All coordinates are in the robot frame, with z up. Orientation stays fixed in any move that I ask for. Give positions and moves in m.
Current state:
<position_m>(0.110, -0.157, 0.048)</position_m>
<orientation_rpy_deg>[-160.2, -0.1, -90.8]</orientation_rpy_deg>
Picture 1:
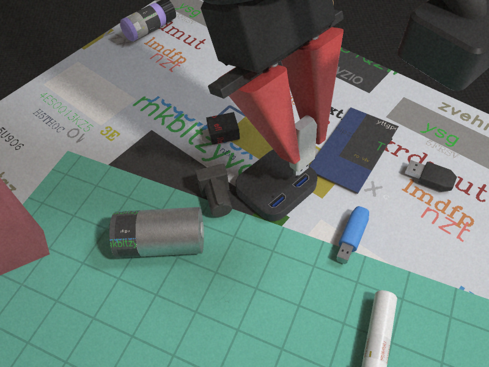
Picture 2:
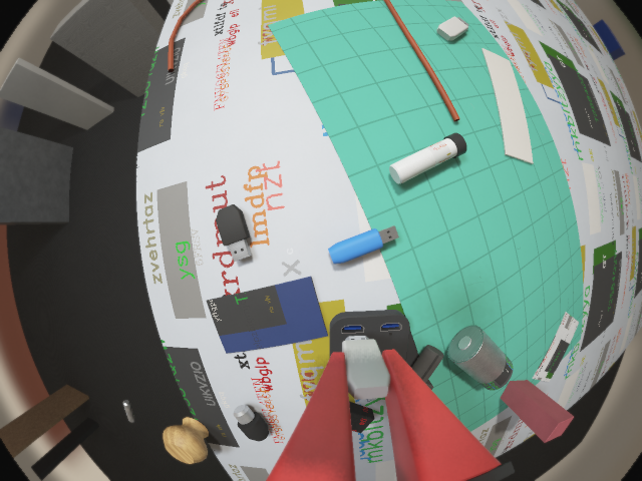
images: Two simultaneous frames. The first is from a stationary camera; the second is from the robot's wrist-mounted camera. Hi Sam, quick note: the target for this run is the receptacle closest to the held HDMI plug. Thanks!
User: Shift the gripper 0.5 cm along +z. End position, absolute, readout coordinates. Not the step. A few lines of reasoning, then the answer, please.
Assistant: Now at (0.110, -0.157, 0.048)
Move by (0.000, 0.000, 0.005)
x: 0.110 + 0.000 = 0.110
y: -0.157 + 0.000 = -0.157
z: 0.048 + 0.005 = 0.053
Final answer: (0.110, -0.157, 0.053)

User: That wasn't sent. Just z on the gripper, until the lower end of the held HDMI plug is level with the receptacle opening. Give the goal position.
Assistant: (0.110, -0.157, 0.033)
